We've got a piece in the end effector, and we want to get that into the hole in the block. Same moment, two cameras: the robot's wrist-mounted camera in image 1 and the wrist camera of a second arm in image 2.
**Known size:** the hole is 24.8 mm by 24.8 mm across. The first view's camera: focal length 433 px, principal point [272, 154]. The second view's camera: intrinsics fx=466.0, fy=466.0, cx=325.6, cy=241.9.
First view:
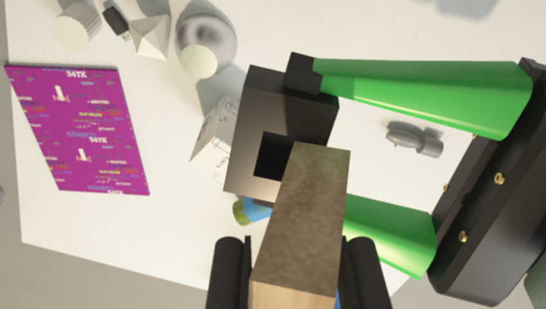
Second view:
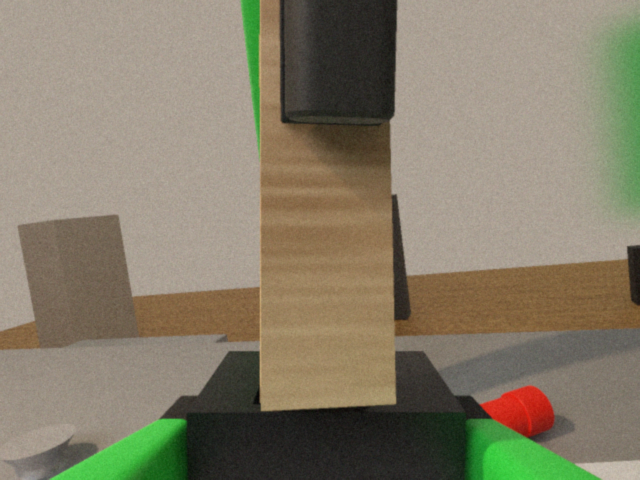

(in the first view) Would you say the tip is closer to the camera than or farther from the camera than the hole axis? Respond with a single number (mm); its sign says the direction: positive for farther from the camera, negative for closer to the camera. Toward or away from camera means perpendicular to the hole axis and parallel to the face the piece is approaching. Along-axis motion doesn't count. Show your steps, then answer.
The first view: tip at [319, 169], hole at [284, 160]
The second view: tip at [320, 391], hole at [313, 382]
Let g be the gap along the axis, d the offset away from the first view's camera, and s the offset to the right in the first view
s ≈ 15.2 mm
In the first view it looks 2.7 mm out along the axis: 0.55 g + 0.83 d - 0.06 s = 2.7
In the second view it looks -1.6 mm out along the axis: 0.94 g - 0.07 d - 0.35 s = -1.6
Solving: g = 4.1 mm, d = 1.6 mm
Answer: 1.6
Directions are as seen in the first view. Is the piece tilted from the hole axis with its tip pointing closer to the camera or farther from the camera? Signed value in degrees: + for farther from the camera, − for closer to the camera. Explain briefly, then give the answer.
Tip at [319, 169]
50 mm back along its center line: [302, 247]
If it were straight, that would be at [322, 251]
The difference has a component of 2.3 px closer to the camera
At about 2.11 px/mm, that's 2.3 / 2.11 = 1.1 mm
Its back end leans asin(1.1 / 50) = 1° that way, so its tip points farther from the camera
Answer: 1
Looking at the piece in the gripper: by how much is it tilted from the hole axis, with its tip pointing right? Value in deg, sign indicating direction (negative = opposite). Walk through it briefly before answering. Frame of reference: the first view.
Tip at [319, 169]
50 mm back along its center line: [302, 247]
If it were straight, that would be at [322, 251]
The difference has a component of 19.8 px left
At about 2.93 px/mm, that's 19.8 / 2.93 = 6.8 mm
Its back end leans asin(6.8 / 50) = 8° that way, so its tip points right
Answer: 8
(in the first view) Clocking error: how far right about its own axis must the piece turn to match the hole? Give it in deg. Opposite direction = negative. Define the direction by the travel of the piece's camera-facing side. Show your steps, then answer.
Across its tip, its midline runs from [292, 164] to [346, 173]
Matched to the hole, that would run from [292, 161] to [345, 176]
So it's rolled about 8° left
Answer: 8
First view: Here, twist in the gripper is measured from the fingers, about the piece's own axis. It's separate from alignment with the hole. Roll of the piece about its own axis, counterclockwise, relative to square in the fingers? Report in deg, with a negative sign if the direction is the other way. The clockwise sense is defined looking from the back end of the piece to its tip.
-4
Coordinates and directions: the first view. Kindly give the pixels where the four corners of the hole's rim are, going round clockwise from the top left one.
[263, 130], [319, 143], [304, 187], [252, 175]
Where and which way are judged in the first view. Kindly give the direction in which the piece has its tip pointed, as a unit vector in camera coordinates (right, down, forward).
[0.20, -0.51, 0.83]
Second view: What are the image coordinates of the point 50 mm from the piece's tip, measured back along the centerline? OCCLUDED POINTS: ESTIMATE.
[318, 147]
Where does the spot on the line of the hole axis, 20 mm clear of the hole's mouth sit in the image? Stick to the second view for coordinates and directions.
[313, 298]
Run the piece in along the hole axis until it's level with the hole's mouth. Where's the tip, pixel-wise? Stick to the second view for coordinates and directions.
[320, 410]
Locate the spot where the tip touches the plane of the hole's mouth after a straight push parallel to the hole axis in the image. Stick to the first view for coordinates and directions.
[318, 163]
